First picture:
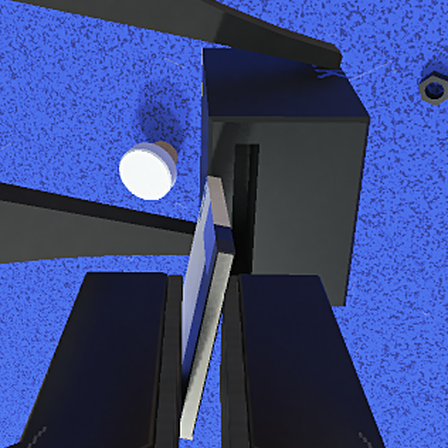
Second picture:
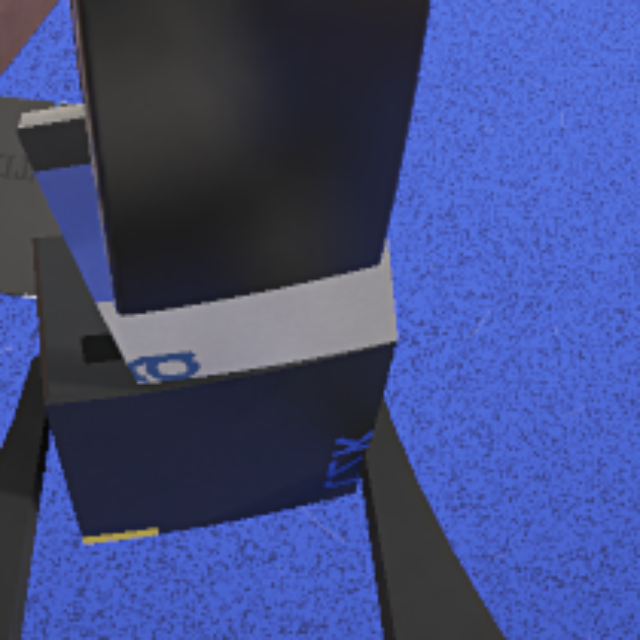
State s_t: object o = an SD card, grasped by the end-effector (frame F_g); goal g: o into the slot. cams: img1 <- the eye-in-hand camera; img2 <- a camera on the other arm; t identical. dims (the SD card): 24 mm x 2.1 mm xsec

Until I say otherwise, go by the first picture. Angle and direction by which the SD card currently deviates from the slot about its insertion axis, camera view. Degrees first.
11° clockwise

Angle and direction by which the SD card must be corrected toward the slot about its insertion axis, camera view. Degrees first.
11° counterclockwise

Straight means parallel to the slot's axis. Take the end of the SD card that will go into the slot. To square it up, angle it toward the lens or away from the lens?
Toward the lens

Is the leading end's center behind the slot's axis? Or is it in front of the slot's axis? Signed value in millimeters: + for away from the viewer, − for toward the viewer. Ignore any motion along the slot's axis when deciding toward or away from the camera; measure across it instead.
2.9

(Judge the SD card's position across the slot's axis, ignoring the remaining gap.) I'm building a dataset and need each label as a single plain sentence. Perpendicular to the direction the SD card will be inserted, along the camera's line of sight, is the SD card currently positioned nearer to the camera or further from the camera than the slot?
It is positioned further from the camera.

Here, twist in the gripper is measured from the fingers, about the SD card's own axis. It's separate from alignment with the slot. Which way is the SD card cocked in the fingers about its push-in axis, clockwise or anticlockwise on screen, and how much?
clockwise, 11°

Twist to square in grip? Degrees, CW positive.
-11°

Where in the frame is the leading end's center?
[198, 249]

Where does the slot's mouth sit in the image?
[243, 217]

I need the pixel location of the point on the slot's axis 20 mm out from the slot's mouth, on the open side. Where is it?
[255, 293]

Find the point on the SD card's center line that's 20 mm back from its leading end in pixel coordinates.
[201, 304]

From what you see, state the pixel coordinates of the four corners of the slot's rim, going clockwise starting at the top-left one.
[235, 144], [259, 144], [251, 284], [229, 284]

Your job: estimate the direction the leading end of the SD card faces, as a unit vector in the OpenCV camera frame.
[-0.02, -0.26, 0.97]

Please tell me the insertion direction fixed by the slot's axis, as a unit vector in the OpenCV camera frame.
[-0.02, -0.46, 0.89]

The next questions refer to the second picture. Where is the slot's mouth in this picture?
[209, 332]

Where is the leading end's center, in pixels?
[266, 358]

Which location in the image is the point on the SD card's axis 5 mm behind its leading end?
[256, 328]

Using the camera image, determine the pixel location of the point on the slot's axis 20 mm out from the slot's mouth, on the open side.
[208, 184]

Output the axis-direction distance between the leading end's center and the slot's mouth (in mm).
3.5

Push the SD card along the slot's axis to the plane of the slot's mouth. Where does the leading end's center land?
[264, 379]

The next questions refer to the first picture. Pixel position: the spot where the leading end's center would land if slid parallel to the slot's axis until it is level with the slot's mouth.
[197, 237]

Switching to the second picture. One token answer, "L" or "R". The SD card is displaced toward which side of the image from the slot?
R

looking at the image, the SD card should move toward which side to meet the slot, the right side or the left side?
the left side

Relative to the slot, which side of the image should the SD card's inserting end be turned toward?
Left

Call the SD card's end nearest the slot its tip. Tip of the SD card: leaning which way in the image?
Right
